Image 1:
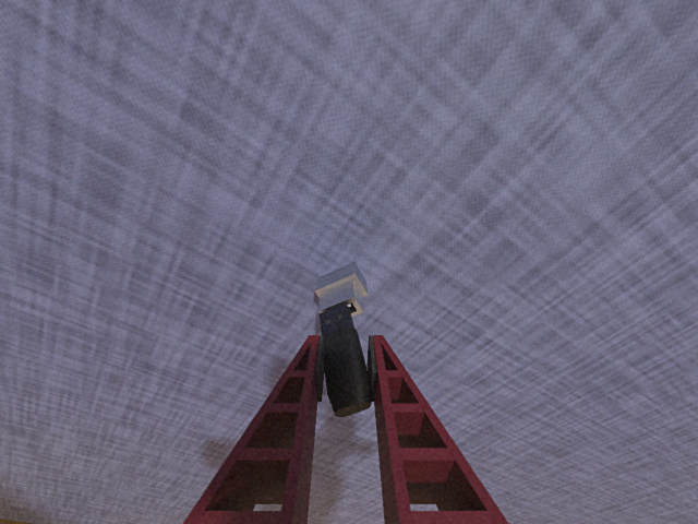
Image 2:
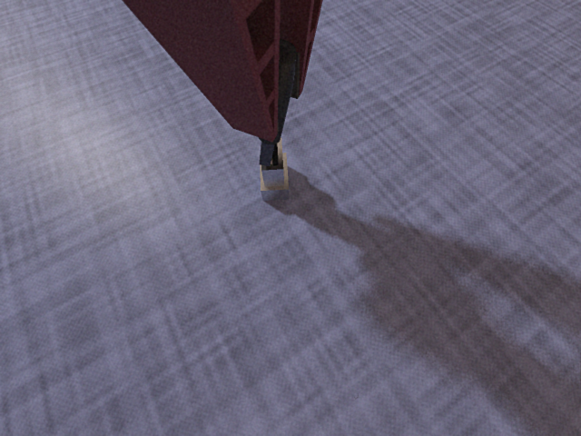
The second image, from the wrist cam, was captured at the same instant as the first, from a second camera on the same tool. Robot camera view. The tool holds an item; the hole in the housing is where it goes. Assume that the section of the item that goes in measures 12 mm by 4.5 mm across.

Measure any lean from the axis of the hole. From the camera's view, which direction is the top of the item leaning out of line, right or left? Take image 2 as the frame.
Right
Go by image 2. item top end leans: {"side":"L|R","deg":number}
{"side":"R","deg":13}
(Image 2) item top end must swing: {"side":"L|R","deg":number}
{"side":"L","deg":13}
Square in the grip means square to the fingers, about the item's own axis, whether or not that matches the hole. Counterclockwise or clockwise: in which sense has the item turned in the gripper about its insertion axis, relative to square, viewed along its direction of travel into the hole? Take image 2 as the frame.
Counterclockwise
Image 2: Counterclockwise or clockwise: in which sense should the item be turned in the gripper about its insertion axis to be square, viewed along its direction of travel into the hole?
Clockwise
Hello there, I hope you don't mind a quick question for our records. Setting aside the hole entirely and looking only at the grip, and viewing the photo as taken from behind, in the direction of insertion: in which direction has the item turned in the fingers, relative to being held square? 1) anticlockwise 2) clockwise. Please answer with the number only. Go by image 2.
1
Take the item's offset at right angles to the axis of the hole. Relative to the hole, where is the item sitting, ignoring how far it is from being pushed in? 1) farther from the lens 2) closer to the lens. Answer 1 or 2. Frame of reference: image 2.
2
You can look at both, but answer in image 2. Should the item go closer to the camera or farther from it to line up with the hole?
Farther
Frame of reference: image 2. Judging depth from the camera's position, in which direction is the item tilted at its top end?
Away from the camera's position
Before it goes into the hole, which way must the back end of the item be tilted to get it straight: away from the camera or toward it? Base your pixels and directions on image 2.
The back end must be tilted 4° toward the camera.
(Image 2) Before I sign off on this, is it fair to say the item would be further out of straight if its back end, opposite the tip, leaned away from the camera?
Yes
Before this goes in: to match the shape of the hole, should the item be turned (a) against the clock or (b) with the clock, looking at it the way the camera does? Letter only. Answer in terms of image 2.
a
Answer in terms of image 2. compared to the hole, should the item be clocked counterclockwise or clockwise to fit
counterclockwise
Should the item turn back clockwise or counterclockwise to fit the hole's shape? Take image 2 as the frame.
counterclockwise
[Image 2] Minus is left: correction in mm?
3 mm
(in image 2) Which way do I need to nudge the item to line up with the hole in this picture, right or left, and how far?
Right, 3 mm
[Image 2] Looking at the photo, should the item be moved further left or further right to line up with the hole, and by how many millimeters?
Further right, 3 mm
